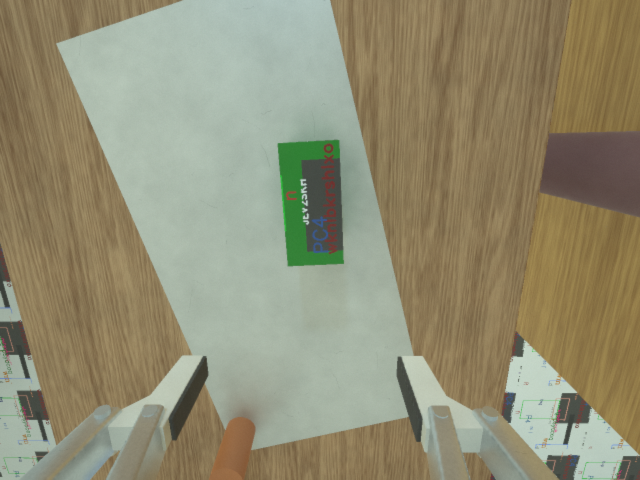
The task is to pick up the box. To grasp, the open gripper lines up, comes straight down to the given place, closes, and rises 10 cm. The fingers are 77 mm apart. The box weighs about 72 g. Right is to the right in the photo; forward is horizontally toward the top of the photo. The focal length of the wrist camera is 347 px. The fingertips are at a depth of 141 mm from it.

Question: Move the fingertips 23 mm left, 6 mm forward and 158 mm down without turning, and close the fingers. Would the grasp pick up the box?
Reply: No

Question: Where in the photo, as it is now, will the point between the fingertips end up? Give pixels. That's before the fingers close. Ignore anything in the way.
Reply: [286, 241]

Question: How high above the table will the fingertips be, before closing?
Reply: 44 mm

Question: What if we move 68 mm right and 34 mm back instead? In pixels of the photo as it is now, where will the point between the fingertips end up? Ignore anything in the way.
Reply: [459, 434]

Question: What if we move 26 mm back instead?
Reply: [302, 417]

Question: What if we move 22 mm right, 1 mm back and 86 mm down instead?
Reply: [344, 283]

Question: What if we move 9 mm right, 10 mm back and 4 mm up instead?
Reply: [323, 393]

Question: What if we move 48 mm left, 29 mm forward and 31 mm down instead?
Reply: [203, 271]

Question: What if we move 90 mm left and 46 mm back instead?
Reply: [102, 451]

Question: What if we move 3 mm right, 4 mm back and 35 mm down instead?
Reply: [313, 328]
